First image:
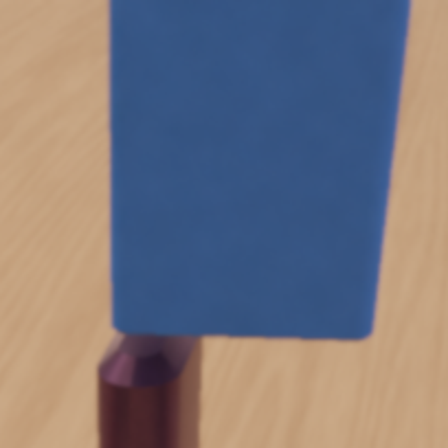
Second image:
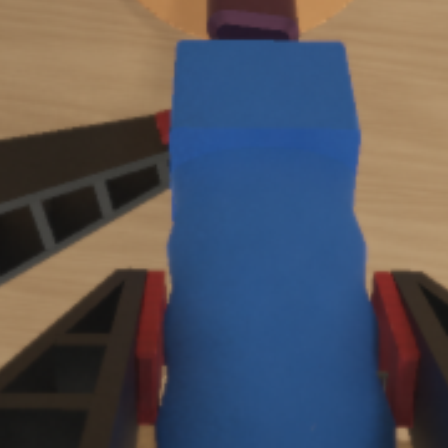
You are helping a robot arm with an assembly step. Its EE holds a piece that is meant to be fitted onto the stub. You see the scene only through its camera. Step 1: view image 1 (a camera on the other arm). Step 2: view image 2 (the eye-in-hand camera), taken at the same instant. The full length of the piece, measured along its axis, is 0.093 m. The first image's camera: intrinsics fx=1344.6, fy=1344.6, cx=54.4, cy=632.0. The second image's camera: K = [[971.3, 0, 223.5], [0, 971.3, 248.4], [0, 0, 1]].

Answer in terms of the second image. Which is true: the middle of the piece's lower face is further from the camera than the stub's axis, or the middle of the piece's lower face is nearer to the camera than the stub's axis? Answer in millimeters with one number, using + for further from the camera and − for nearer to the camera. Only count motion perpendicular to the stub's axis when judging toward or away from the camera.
7.2

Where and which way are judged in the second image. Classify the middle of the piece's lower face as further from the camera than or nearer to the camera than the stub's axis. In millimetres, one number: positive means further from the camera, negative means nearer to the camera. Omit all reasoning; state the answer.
7.2

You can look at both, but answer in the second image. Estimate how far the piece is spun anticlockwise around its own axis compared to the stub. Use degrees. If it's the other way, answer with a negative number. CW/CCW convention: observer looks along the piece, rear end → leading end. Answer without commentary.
7

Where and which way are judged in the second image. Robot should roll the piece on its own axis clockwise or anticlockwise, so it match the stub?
clockwise
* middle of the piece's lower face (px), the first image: [245, 266]
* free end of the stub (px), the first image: [152, 324]
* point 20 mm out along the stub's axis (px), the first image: [155, 59]
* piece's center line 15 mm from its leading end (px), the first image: [256, 62]
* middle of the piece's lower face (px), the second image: [258, 88]
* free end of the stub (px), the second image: [253, 36]
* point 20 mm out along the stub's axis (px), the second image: [256, 104]
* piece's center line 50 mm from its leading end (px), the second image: [269, 302]
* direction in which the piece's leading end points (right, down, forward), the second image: [0.00, -0.67, 0.75]
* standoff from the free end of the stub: 4.5 mm
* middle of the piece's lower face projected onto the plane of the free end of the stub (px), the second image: [258, 74]
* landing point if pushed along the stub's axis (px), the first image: [242, 321]
